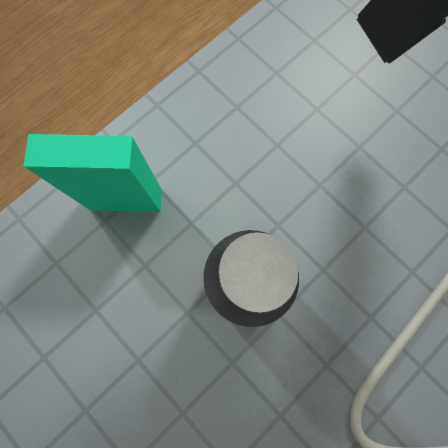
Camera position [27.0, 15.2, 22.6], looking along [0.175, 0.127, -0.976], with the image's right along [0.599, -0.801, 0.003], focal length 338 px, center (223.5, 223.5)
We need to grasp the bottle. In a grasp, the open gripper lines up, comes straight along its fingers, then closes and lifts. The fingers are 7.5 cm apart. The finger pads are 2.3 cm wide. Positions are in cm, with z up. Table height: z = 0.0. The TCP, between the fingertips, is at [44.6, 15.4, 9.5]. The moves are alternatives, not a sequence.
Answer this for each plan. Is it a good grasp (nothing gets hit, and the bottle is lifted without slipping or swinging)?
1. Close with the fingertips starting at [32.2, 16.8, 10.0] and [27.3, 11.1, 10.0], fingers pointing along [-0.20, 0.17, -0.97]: Yes
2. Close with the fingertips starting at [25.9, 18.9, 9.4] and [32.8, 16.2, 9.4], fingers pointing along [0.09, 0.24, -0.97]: No
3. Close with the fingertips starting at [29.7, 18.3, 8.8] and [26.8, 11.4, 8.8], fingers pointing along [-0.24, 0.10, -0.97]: Yes
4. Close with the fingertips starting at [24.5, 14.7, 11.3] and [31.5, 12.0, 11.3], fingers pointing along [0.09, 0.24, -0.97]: No
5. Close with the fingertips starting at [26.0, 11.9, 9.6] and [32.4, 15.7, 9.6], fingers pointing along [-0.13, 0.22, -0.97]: Yes
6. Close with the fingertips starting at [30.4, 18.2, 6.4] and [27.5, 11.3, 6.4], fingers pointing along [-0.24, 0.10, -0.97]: Yes
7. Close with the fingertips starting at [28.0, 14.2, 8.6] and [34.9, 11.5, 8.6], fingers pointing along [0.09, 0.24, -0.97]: No
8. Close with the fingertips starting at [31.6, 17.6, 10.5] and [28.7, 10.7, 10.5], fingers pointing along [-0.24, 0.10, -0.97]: No
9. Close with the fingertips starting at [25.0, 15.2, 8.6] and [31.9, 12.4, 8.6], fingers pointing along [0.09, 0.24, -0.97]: Yes
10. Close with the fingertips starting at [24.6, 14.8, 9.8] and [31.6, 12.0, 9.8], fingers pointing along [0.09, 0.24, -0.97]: Yes
